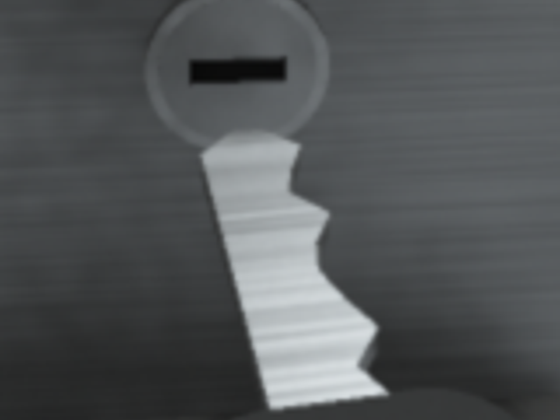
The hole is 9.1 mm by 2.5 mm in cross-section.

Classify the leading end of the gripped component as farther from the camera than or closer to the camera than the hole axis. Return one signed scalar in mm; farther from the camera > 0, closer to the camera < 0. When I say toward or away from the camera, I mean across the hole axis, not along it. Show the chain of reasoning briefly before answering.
Tip at (245, 141), hole at (237, 70)
Gap along the axis ≈ 7.3 mm
Pushed straight in, it lands at (238, 101)
Its miss has a component of 30.2 px farther from the camera
Scale that way ≈ 9.66 px/mm
Offset = 30.2 / 9.66 = 3.1 mm
Final answer: 3.1
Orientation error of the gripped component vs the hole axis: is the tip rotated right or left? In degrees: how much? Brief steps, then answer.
Tip at (245, 141)
30 mm back along its center line: (337, 407)
If it were straight, that would be at (290, 392)
The difference has a component of 43.7 px right
At about 16.07 px/mm, that's 43.7 / 16.07 = 2.7 mm
Its back end leans asin(2.7 / 30) = 5° that way, so its tip points left
Final answer: Left, 5°
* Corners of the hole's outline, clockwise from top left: (188, 59), (286, 56), (286, 81), (189, 84)
